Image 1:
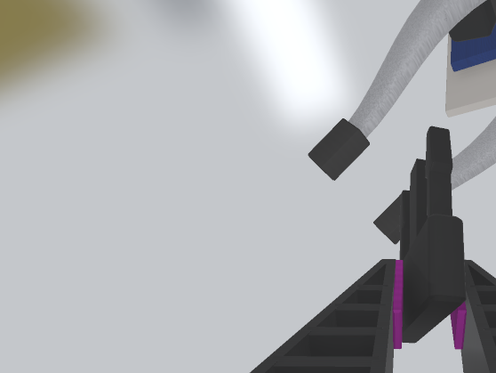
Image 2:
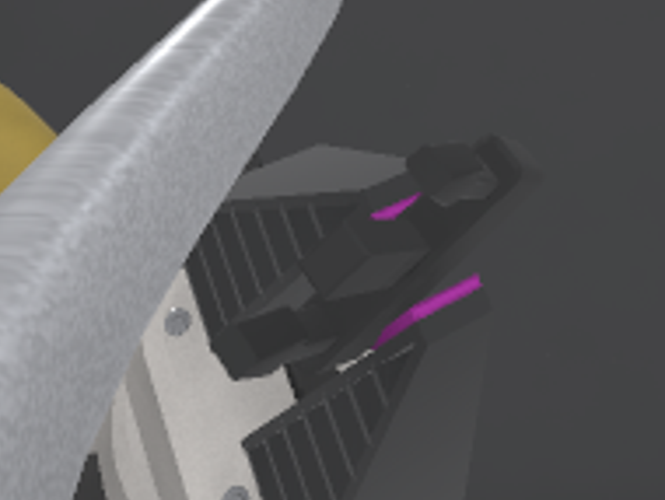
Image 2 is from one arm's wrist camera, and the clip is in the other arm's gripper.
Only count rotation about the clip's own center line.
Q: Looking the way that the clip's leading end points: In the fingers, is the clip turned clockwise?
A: Yes

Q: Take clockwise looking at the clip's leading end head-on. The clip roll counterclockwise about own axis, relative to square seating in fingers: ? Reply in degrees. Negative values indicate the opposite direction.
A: 14

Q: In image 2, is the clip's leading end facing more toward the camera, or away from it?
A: Toward
